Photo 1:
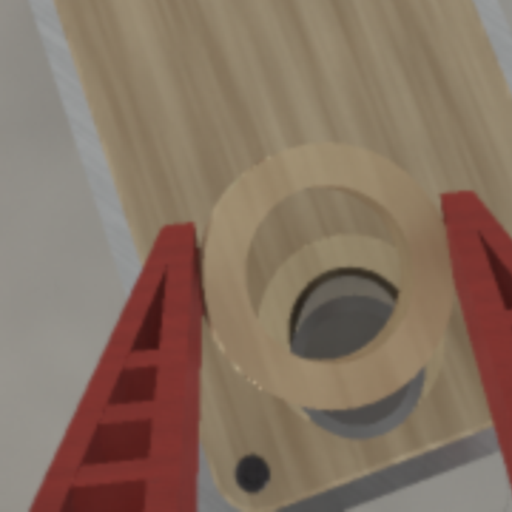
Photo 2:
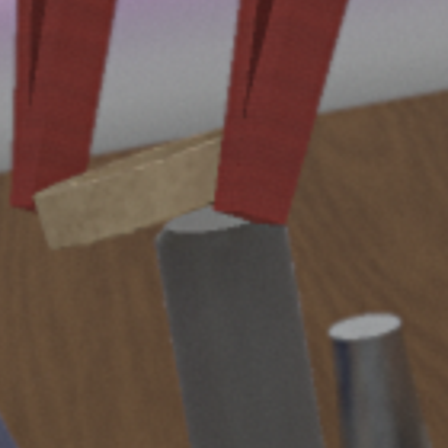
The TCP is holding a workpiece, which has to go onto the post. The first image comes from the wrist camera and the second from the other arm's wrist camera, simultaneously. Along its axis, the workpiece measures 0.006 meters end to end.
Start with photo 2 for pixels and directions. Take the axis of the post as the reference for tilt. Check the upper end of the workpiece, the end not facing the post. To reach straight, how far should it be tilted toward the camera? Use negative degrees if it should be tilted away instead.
8°

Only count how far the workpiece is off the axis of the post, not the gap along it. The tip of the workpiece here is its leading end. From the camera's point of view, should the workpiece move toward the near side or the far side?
Toward the far side.

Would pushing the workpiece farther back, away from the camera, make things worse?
No

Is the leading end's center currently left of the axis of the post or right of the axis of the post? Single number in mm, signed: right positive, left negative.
-5.0

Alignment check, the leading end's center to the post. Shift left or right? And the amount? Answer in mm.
right, 5.0 mm

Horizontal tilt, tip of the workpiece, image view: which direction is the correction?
Left

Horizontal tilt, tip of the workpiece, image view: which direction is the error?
Right
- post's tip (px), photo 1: (356, 367)
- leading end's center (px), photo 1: (319, 272)
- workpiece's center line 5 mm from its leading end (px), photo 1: (329, 273)
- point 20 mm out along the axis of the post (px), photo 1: (360, 389)
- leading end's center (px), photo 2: (168, 208)
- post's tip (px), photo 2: (217, 216)
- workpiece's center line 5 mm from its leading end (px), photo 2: (153, 161)
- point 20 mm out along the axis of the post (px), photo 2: (186, 34)
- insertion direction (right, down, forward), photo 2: [0.17, 0.98, 0.08]
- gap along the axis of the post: 3.9 mm
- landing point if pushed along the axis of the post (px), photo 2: (174, 245)
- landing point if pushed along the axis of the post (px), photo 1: (320, 271)

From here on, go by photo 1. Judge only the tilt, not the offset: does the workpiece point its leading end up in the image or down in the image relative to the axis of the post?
down
